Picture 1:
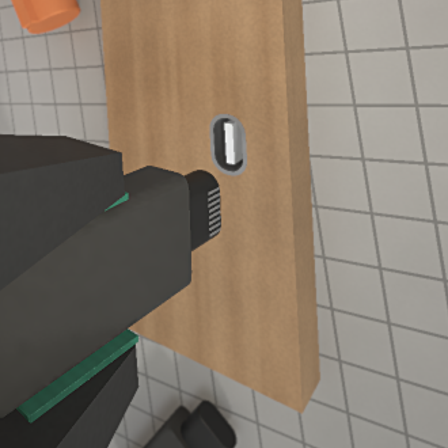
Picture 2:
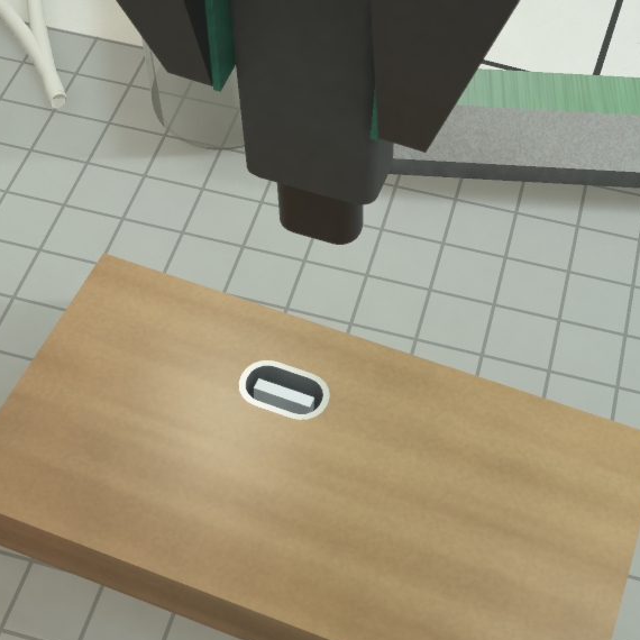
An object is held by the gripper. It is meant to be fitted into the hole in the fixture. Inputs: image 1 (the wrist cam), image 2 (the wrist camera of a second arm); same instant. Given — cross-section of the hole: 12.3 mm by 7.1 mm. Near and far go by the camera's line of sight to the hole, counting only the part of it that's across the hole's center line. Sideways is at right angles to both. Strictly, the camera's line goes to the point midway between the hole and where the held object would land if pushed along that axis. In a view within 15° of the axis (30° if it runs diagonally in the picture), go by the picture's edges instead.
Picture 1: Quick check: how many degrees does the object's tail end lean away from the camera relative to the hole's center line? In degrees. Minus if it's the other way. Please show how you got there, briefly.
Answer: Tip at [205, 202]
30 mm back along its center line: [82, 269]
If it were straight, that would be at [95, 283]
The difference has a component of 5.1 px away from the camera
At about 4.83 px/mm, that's 5.1 / 4.83 = 1.1 mm
Its tail end leans asin(1.1 / 30) = 2° that way, so its tip points towards the camera
So: +2

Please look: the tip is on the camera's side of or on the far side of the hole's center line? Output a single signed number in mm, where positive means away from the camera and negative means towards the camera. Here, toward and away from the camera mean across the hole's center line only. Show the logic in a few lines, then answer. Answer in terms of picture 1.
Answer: Picture 1: tip at [205, 202], hole at [227, 144]
Picture 2: tip at [320, 222], hole at [284, 389]
Let g be the gap along the axis, d the offset away from picture 1's camera, and s the offset downward in picture 1
s ≈ 6.7 mm
In picture 1 it looks 8.9 mm out along the axis: 0.53 g + 0.84 d - 0.04 s = 8.9
In picture 2 it looks 23.2 mm out along the axis: 0.58 g - 0.78 d + 0.24 s = 23.2
Solving: g = 28.1 mm, d = -6.8 mm
So: -6.8

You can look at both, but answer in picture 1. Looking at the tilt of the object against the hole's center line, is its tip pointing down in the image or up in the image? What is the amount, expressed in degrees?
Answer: down, 4°
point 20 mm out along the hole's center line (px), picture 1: [182, 172]
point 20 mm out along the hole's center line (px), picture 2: [286, 307]
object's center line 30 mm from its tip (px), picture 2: [316, 50]
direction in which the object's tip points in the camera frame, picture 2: [0.04, 0.50, 0.87]
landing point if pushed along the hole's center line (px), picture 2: [312, 346]
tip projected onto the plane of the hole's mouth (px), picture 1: [268, 156]
